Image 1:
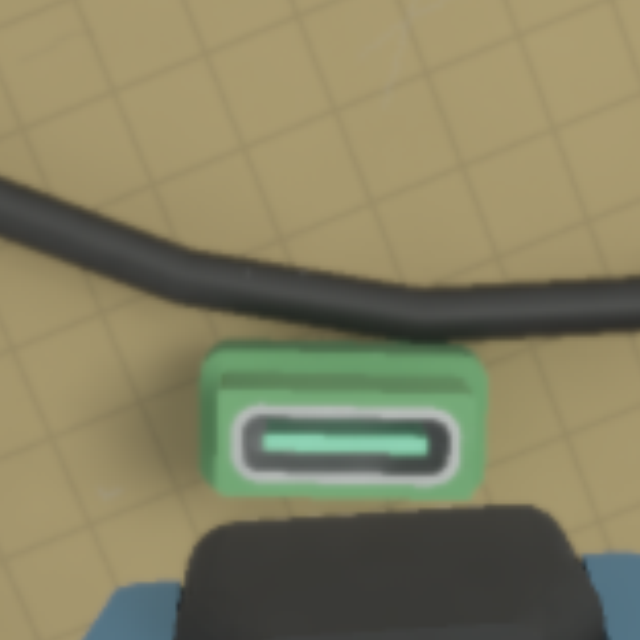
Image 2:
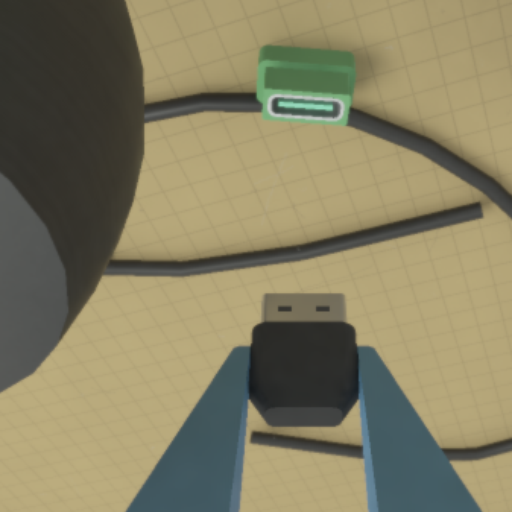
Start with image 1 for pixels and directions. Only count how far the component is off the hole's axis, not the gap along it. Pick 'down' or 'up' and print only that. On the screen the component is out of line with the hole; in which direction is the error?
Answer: up
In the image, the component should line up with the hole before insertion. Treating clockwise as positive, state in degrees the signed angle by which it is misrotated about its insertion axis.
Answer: -5°
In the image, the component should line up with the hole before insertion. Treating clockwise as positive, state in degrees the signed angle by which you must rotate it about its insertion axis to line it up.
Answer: +5°
